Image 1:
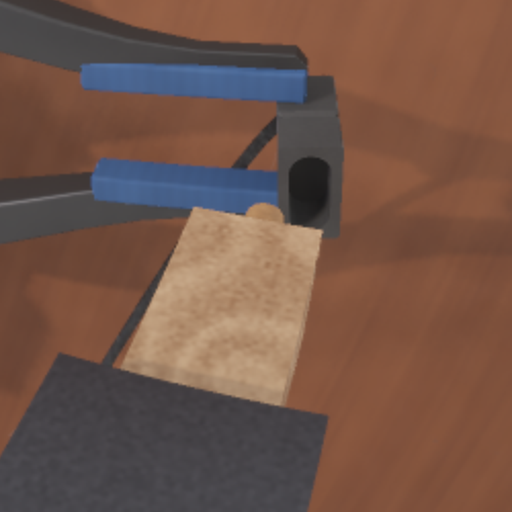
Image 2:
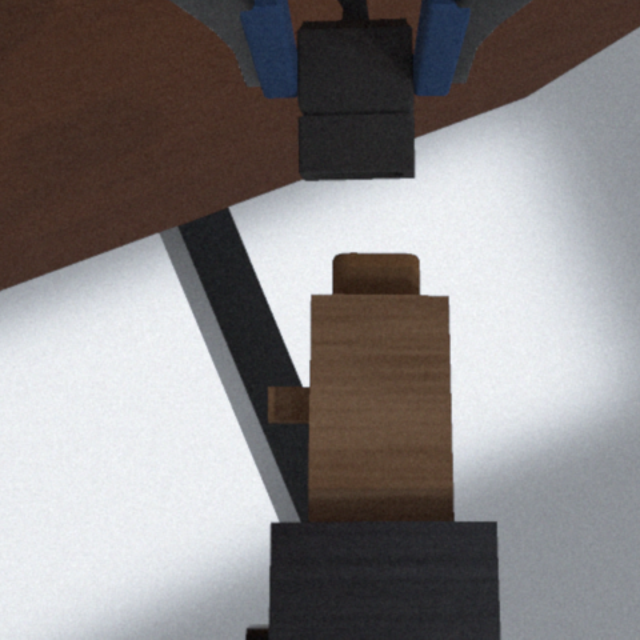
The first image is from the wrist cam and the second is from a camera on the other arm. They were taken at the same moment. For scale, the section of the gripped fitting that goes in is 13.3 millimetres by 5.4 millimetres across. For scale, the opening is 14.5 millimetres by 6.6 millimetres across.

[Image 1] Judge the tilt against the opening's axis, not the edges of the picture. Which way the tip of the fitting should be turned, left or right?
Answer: It should be turned to the left.
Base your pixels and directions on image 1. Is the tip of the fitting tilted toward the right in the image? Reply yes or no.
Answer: yes
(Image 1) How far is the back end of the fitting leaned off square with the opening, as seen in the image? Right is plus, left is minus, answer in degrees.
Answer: -10°
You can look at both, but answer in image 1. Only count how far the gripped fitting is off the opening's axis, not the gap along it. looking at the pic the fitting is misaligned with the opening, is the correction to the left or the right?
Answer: to the right
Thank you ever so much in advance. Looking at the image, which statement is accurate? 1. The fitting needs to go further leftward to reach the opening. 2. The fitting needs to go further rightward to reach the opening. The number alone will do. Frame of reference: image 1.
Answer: 2
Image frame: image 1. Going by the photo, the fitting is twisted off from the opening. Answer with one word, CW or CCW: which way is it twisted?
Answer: CW
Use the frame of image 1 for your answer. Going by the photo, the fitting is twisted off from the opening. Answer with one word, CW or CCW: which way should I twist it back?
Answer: CCW
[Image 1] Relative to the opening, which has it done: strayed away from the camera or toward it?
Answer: toward
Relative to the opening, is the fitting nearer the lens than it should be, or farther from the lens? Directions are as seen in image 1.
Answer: Nearer
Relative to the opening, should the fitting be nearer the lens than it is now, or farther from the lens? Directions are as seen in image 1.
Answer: Farther
